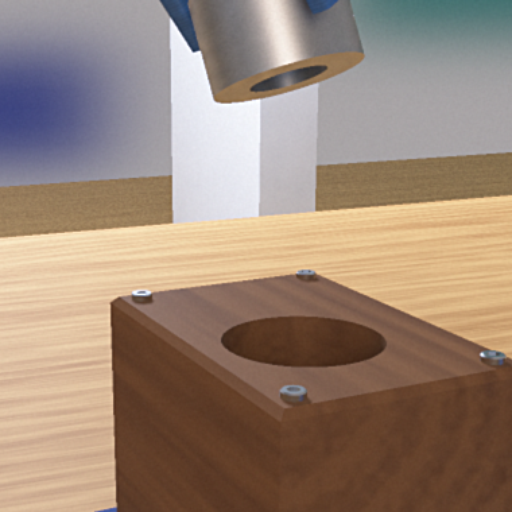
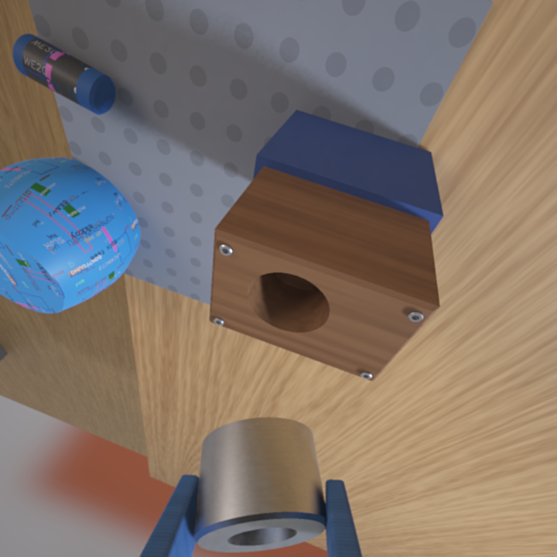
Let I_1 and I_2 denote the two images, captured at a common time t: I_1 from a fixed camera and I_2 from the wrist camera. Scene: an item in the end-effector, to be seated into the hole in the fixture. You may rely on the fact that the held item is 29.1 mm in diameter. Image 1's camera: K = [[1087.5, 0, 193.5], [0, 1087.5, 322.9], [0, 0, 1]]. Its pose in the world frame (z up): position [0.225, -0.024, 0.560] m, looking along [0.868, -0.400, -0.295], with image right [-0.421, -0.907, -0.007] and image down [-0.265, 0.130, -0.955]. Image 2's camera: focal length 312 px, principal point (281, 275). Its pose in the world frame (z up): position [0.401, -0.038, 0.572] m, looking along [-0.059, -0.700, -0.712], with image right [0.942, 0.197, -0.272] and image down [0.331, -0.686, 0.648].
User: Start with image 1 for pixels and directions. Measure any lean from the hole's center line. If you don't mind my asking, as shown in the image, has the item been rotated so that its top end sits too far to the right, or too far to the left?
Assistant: Its top end sits 16° too far to the left.

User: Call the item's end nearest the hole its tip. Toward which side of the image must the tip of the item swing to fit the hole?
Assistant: Left

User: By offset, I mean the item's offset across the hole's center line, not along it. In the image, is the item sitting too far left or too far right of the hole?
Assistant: Left

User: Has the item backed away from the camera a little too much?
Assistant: Yes

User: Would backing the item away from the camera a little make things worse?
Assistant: Yes

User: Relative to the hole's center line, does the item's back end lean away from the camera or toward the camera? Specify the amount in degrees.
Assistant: 15° away

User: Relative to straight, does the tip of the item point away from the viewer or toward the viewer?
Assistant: toward
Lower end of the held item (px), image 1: (288, 78)
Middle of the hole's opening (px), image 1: (303, 339)
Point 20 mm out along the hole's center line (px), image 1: (305, 240)
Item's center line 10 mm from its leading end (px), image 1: (274, 26)
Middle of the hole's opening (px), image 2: (287, 304)
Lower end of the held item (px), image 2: (258, 444)
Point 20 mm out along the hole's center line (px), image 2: (272, 347)
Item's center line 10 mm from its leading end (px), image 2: (260, 488)
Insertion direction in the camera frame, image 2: [0.27, -0.65, 0.71]
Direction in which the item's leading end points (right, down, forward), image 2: [-0.10, -0.64, 0.76]
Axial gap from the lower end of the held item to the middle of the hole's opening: 49.7 mm
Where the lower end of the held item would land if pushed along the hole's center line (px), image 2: (301, 307)
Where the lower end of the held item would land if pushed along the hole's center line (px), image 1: (283, 333)

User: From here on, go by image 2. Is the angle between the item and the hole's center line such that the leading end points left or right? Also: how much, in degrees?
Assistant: 21° left

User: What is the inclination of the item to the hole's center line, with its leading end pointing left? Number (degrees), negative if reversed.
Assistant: 21
